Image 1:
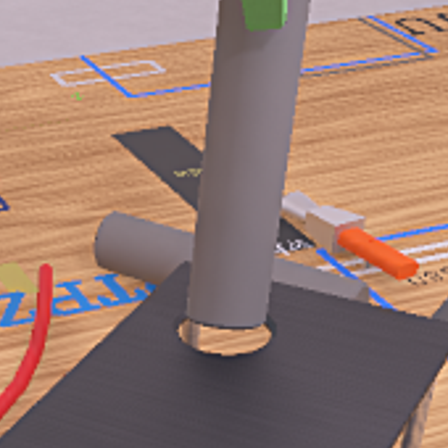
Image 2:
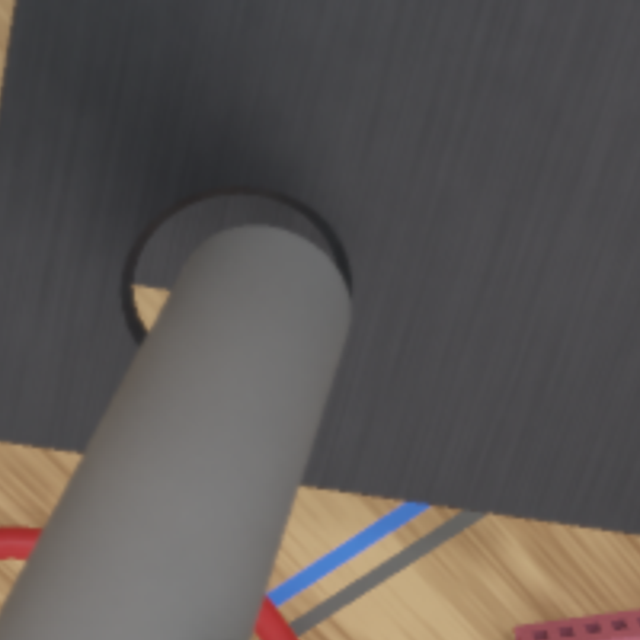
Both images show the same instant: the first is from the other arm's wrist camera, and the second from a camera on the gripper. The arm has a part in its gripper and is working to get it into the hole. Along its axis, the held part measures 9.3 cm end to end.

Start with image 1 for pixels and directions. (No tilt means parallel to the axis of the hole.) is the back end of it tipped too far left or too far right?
right
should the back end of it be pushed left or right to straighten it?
left
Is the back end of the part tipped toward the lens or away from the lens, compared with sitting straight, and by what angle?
Away from the lens, 16°
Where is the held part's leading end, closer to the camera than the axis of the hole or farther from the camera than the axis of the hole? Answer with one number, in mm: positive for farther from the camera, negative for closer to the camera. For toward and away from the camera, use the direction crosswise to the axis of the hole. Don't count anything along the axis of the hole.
-2.9
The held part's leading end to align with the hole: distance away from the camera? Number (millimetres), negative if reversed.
2.9
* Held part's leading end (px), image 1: (225, 321)
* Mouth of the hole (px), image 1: (224, 327)
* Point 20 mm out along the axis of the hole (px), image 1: (232, 245)
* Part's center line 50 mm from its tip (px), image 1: (254, 81)
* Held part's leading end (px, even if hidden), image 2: (265, 301)
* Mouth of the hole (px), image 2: (236, 291)
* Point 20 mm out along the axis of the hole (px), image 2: (248, 388)
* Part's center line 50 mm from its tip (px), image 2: (140, 595)
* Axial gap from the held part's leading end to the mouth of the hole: 3.0 mm
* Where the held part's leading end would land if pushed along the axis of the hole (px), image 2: (263, 288)
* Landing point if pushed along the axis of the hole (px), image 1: (224, 333)
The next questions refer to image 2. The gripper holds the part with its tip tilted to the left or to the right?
The tip is tilted to the right.
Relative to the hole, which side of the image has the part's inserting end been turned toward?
Right
